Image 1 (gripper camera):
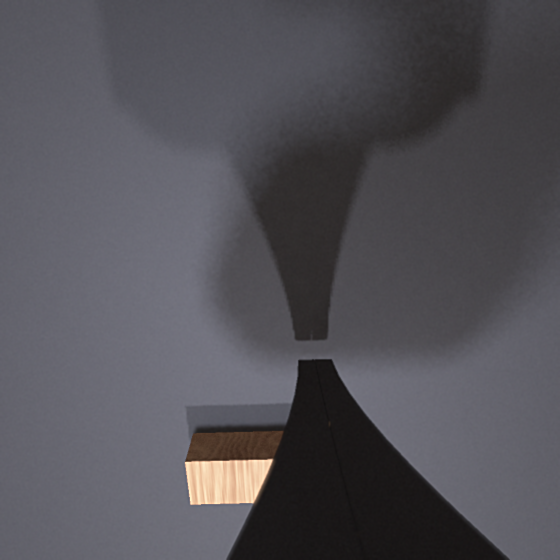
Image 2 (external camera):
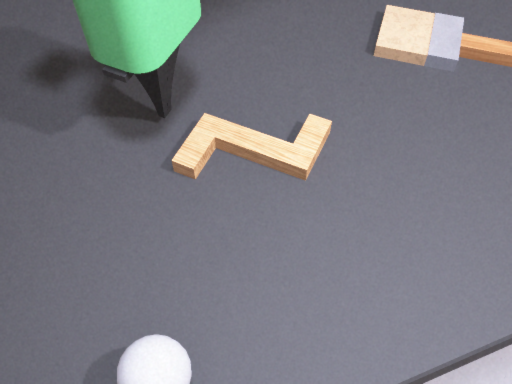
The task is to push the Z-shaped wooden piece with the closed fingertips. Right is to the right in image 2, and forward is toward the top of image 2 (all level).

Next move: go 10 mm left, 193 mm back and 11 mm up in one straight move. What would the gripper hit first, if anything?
Nothing
